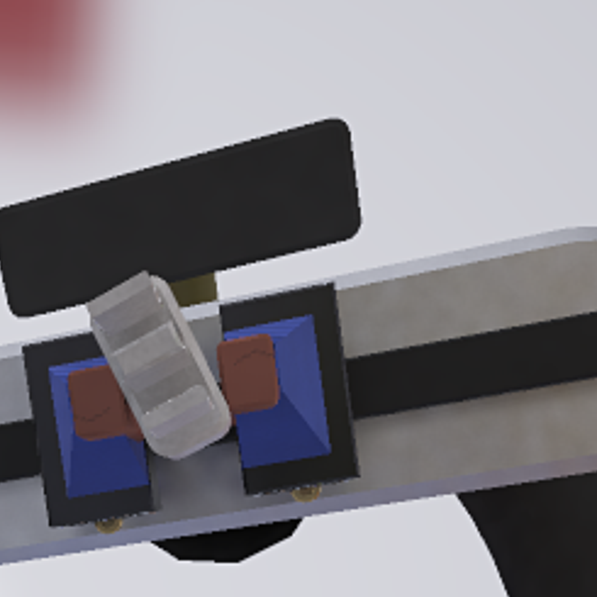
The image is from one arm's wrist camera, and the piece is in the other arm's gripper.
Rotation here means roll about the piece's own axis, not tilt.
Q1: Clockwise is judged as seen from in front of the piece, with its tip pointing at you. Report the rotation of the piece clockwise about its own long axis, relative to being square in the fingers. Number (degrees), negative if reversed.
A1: -18

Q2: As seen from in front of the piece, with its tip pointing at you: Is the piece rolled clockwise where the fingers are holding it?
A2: no
